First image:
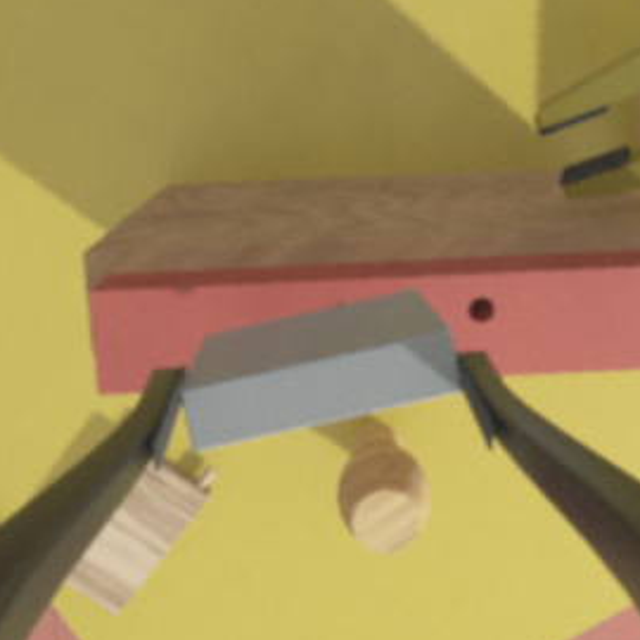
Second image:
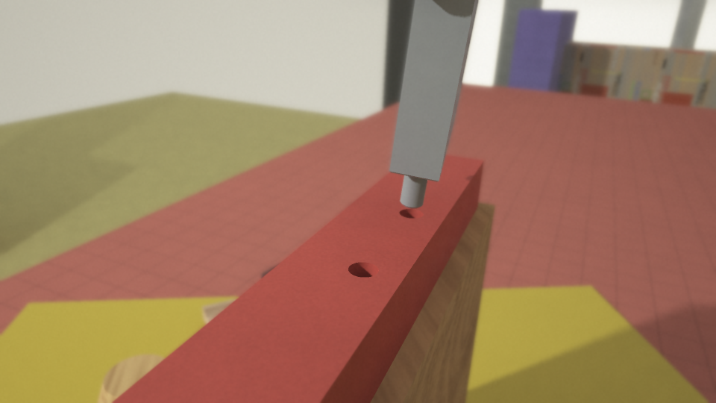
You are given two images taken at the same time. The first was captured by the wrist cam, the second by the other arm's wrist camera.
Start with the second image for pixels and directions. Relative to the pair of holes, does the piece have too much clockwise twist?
No.
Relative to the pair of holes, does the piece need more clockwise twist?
Yes.
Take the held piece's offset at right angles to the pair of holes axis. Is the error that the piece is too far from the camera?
Yes
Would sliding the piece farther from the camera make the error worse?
Yes
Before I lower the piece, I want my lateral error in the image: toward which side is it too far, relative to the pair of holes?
The right.
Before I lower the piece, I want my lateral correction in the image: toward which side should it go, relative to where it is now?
The left.
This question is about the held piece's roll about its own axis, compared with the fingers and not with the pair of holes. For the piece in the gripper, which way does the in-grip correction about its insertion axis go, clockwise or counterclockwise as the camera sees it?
clockwise
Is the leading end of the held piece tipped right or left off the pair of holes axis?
Left
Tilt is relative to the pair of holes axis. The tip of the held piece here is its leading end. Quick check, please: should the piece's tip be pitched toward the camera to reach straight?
Yes
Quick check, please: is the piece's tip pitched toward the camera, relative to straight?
No
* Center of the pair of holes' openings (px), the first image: (412, 313)
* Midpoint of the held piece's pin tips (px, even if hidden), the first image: (315, 327)
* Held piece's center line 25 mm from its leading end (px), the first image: (318, 351)
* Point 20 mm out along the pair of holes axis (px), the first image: (420, 338)
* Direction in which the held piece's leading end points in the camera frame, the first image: [-0.06, -0.09, 0.99]
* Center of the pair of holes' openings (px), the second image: (390, 238)
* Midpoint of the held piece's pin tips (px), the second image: (420, 179)
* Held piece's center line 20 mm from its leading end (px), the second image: (433, 104)
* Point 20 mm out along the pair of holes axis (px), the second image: (395, 154)
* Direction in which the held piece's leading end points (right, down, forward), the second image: [-0.11, 0.89, 0.45]
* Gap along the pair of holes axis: 7.4 mm
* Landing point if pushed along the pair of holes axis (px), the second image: (417, 205)
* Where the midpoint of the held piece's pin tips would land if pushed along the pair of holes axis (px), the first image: (315, 317)
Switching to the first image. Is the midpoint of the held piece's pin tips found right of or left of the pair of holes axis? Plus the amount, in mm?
22.1 mm left
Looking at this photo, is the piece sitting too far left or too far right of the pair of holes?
It's sitting too far left.
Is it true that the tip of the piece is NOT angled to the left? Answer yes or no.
no
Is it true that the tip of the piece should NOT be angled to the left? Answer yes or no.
yes
